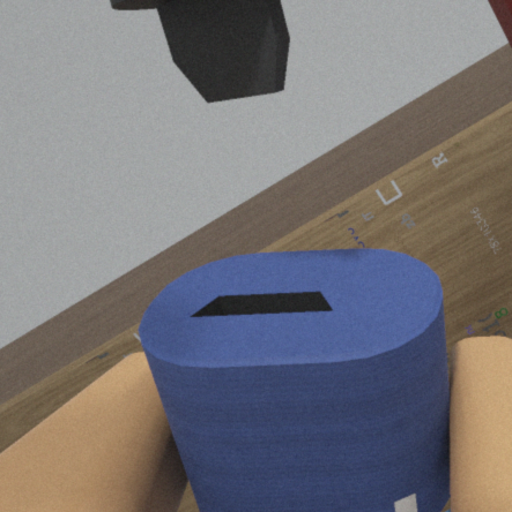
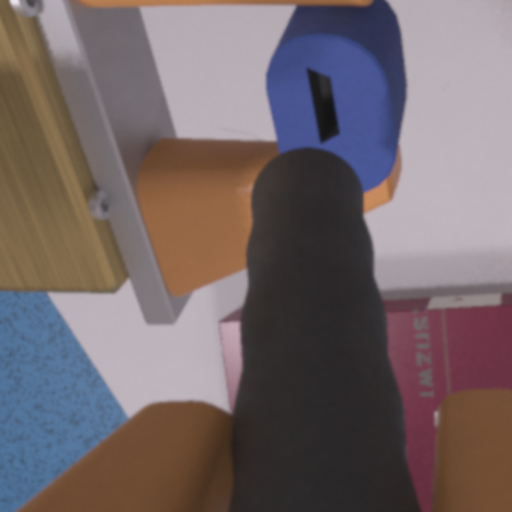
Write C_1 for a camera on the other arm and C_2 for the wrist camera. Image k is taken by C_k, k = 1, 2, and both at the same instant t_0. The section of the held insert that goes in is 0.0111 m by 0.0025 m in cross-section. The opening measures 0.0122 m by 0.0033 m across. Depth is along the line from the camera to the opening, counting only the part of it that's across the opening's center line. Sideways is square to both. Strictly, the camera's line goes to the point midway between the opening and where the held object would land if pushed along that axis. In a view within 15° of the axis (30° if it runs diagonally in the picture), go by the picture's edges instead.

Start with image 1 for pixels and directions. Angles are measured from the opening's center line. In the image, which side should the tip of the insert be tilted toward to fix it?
Left

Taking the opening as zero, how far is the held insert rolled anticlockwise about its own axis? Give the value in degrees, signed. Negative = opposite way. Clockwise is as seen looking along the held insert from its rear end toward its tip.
-32

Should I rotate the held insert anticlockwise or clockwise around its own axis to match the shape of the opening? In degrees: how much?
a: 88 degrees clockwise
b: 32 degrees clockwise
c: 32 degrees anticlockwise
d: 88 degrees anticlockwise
c

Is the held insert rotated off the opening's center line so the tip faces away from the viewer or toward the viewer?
toward

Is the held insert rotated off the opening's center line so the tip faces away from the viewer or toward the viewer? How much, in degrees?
toward, 13 degrees
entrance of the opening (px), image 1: (265, 303)
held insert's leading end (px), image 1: (248, 96)
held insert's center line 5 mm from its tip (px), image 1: (228, 24)
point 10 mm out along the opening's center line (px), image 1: (241, 198)
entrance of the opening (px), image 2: (324, 106)
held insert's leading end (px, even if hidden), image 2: (307, 181)
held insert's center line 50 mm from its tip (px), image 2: (317, 388)
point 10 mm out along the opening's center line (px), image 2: (313, 138)
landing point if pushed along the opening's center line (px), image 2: (326, 120)
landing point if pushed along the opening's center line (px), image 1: (290, 302)

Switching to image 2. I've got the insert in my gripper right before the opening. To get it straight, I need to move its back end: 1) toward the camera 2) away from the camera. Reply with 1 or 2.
2

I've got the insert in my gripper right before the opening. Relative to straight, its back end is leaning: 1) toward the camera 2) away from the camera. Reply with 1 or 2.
1

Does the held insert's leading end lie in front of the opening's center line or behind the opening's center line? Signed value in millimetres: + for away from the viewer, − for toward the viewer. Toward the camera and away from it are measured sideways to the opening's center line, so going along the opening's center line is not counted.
+2
